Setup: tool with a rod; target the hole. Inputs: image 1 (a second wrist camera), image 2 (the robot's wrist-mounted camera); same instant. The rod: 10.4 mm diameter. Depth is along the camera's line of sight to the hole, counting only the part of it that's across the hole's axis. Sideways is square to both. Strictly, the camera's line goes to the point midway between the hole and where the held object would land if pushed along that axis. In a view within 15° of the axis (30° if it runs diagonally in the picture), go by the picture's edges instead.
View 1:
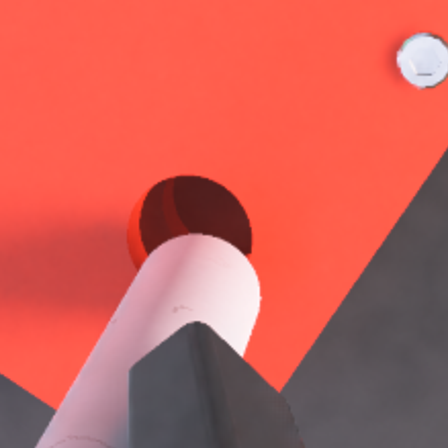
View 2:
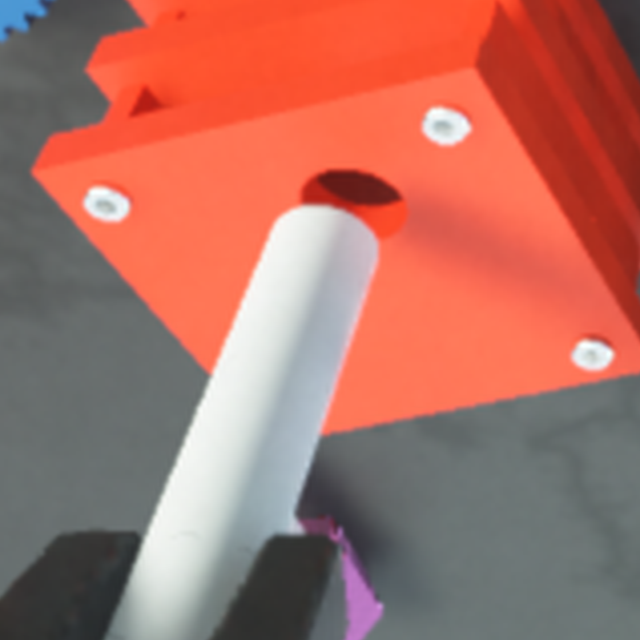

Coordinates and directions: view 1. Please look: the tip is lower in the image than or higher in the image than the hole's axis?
lower

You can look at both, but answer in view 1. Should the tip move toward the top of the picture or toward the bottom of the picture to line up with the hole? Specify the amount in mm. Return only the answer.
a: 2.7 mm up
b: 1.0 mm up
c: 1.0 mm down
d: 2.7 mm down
a

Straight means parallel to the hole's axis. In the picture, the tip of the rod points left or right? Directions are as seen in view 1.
left

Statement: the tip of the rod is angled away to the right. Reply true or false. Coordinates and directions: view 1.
false

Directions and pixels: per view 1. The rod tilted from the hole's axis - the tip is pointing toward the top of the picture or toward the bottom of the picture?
up

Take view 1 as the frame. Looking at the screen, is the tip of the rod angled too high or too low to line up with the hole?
Too high

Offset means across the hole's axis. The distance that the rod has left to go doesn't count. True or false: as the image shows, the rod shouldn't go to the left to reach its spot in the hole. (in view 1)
False

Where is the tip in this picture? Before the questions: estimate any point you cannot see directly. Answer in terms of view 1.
(199, 292)

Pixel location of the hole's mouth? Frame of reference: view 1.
(189, 238)

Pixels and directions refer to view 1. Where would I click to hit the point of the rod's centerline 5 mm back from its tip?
(190, 310)

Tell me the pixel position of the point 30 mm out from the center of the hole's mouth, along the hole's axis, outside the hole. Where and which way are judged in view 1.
(111, 325)

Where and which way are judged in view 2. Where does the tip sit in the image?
(327, 239)

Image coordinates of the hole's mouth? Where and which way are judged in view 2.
(353, 205)

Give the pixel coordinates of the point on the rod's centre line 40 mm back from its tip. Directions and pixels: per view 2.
(200, 583)

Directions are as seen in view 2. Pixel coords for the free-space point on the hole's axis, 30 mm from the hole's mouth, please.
(277, 445)

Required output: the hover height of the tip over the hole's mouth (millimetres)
8.1 mm

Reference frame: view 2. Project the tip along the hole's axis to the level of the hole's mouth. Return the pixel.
(347, 181)

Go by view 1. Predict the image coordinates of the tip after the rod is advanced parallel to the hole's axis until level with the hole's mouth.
(215, 270)
